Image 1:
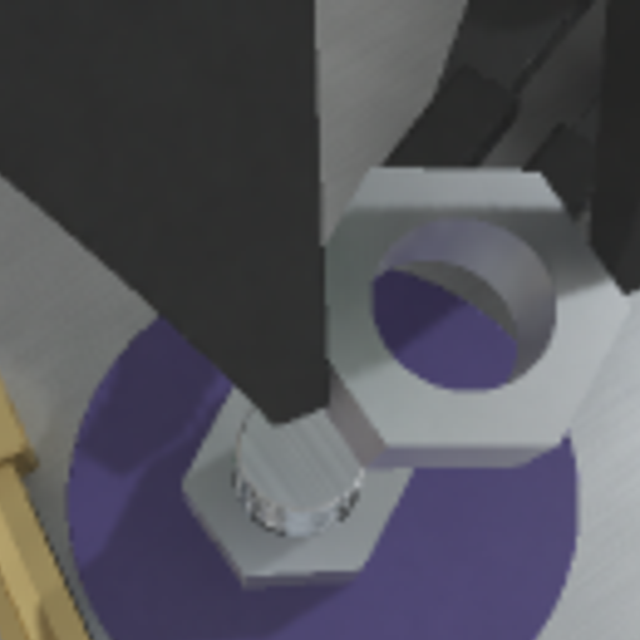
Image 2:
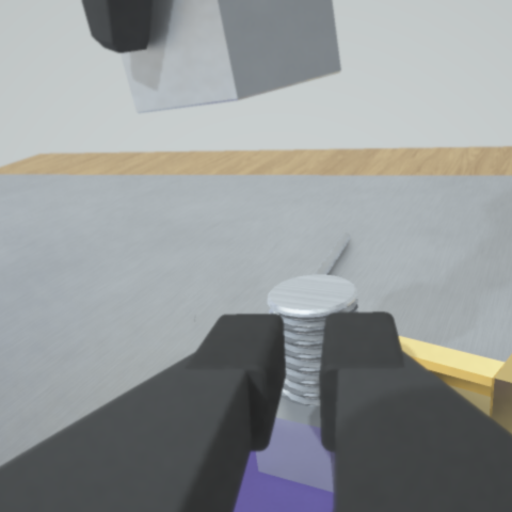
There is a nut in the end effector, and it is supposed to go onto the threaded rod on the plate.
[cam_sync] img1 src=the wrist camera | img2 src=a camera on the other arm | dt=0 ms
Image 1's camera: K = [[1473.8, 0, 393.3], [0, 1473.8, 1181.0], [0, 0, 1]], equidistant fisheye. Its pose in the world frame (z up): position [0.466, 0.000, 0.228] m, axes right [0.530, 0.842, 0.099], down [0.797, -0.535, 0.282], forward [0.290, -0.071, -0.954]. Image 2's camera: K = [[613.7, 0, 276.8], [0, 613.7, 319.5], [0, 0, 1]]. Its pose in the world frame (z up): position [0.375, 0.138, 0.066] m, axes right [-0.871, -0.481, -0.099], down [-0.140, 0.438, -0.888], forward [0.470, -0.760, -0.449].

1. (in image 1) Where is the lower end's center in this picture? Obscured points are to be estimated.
[433, 339]
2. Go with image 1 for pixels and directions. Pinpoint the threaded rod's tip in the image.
[303, 447]
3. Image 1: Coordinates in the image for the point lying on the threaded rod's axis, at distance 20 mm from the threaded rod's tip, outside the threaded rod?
[309, 417]
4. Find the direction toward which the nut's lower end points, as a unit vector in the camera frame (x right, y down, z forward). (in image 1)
[-0.17, -0.32, 0.93]
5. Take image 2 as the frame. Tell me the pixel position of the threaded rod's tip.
[311, 291]
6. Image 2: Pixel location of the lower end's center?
[239, 87]
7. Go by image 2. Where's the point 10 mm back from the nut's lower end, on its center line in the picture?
[226, 21]
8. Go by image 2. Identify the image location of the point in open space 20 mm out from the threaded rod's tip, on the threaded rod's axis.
[304, 199]
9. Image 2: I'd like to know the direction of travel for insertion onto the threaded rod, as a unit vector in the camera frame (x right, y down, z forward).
[0.10, 0.89, 0.45]
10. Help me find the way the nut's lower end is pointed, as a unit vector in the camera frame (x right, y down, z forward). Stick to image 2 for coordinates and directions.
[0.18, 0.88, 0.44]
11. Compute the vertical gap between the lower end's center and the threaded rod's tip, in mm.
43.2 mm
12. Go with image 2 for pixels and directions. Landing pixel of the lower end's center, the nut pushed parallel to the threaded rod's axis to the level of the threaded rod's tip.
[266, 317]
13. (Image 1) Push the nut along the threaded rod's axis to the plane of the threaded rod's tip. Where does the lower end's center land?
[396, 418]
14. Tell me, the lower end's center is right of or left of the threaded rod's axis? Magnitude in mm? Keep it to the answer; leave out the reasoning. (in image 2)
left, 9.7 mm
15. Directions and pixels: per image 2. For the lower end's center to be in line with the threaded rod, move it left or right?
right
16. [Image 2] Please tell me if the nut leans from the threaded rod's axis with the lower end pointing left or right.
right
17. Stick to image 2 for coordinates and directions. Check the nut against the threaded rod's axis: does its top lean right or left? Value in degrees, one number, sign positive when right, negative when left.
-5
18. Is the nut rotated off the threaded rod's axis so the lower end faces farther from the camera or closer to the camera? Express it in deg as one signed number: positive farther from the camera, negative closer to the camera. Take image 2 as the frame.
0
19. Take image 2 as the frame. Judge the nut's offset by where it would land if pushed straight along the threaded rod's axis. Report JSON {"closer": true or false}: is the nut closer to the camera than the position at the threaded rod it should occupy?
{"closer": true}
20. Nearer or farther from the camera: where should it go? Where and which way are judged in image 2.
farther
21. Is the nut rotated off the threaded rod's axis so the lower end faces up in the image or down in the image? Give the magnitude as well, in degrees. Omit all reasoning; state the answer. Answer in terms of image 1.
up, 2°
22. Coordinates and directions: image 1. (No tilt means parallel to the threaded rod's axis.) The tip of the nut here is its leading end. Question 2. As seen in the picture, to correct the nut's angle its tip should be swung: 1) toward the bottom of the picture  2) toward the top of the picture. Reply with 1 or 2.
1
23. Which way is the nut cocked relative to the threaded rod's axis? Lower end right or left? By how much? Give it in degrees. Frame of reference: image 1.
left, 4°
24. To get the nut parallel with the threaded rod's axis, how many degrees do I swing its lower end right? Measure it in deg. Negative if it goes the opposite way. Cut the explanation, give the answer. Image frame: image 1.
4
